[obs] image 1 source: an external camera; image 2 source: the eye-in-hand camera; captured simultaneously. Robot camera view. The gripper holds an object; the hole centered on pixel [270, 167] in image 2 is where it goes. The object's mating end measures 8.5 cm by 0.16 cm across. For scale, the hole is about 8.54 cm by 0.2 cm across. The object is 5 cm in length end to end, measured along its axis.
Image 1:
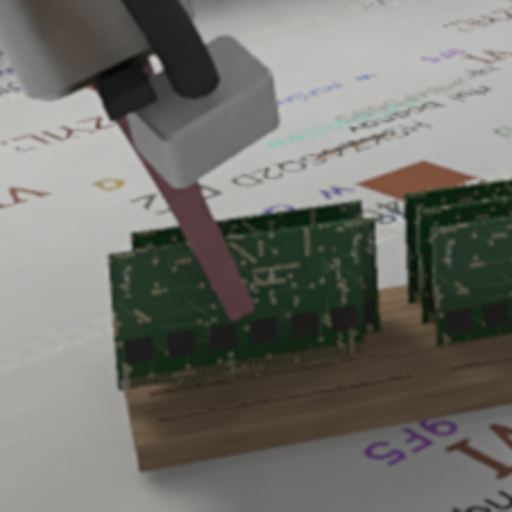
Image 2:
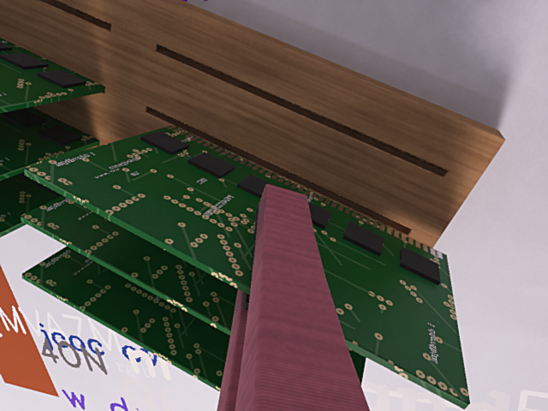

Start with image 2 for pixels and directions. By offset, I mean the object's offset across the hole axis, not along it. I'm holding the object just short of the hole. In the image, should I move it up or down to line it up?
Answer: up
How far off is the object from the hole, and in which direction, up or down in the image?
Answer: 4.2 mm down
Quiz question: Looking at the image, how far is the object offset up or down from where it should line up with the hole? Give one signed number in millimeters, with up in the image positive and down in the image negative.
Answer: -4.2 mm
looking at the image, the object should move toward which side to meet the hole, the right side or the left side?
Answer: the left side
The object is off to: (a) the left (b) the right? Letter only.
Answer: b
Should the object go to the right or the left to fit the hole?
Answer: It should go to the left.
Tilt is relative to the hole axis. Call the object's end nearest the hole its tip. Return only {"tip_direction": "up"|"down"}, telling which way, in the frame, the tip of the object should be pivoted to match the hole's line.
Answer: {"tip_direction": "up"}
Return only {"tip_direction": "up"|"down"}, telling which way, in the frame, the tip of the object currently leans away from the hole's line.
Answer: {"tip_direction": "down"}
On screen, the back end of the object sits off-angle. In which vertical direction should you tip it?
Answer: Down
